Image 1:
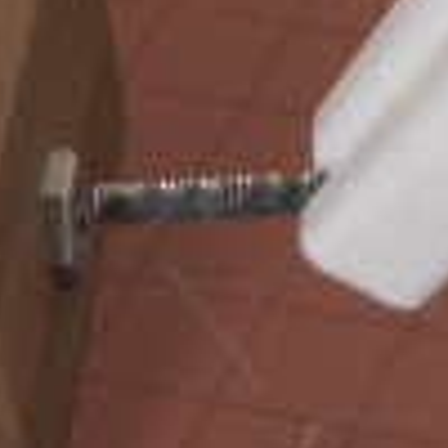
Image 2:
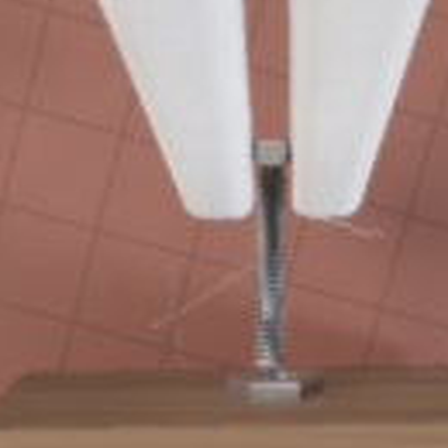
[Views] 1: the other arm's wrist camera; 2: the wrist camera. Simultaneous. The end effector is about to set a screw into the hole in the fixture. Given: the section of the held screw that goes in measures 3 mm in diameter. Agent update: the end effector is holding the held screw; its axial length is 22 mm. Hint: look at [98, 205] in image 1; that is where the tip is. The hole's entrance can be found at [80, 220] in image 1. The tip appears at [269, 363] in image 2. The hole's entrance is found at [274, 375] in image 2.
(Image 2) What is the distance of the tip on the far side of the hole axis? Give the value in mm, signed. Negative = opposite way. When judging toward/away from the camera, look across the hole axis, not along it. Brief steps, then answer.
Image 2: tip at [269, 363], hole at [274, 375]
Image 1: tip at [98, 205], hole at [80, 220]
Let g be the gap along the axis, d the offset away from image 2's camera, and s the offset to the right in image 2
s ≈ -0.5 mm
In image 2 it looks 1.2 mm out along the axis: 0.98 g + 0.2 d = 1.2
In image 1 it looks -1.0 mm across the axis (down is positive): 0.76 d + 0.65 s = -1.0
Solving: g = 1.4 mm, d = -0.9 mm
=> -0.9
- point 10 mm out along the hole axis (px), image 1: [224, 216]
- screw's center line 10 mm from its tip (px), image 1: [241, 197]
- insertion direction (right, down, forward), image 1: [-0.99, 0.02, 0.12]
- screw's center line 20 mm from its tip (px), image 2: [271, 162]
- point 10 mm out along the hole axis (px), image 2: [273, 276]
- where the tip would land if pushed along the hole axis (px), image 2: [269, 377]
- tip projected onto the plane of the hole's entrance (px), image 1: [79, 205]
